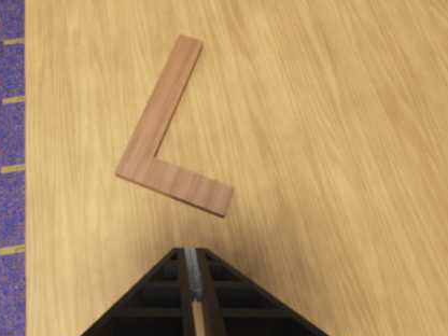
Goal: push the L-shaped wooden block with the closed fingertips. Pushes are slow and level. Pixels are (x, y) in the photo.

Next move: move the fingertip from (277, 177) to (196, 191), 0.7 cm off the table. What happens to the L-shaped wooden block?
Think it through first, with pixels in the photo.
In the photo, it goes mostly left.
The center of mass is at (170, 129).
The push's line passes below the center of mass.
Pushing left, below the center of mass, turns it clockwise.
Answer: It slides, and turns clockwise by about 20° (seen from above).
